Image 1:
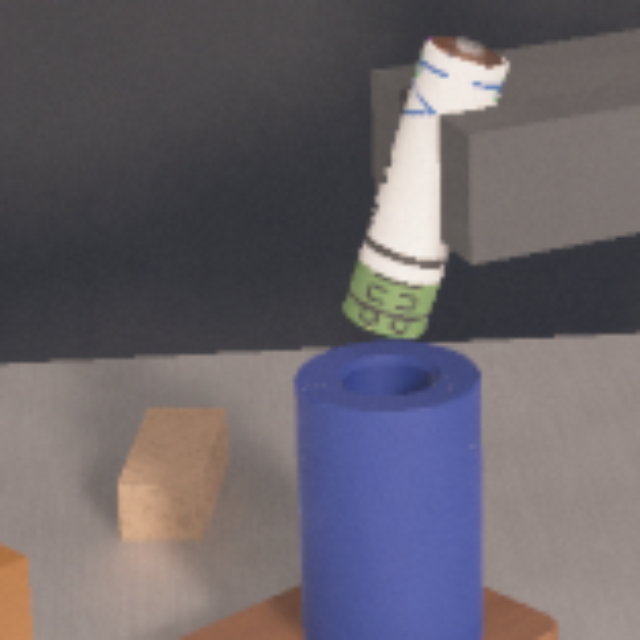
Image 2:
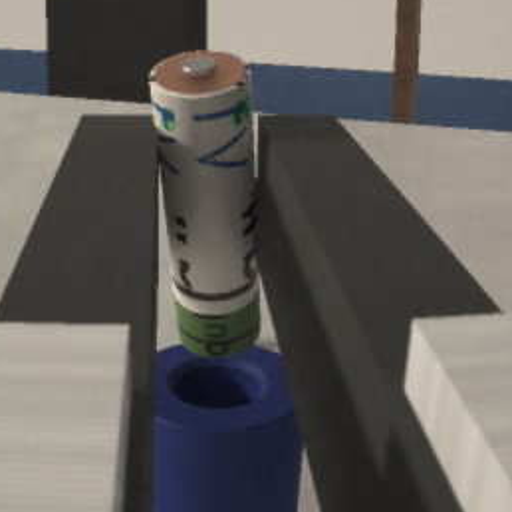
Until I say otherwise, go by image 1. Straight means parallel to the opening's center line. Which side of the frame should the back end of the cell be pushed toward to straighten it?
Left
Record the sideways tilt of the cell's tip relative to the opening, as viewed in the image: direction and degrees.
Left, 18°
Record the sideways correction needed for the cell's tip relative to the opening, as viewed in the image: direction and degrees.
Right, 18°
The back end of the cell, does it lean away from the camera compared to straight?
Yes
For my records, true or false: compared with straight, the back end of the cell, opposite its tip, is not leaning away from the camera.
False
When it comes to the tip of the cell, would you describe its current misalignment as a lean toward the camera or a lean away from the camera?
Toward
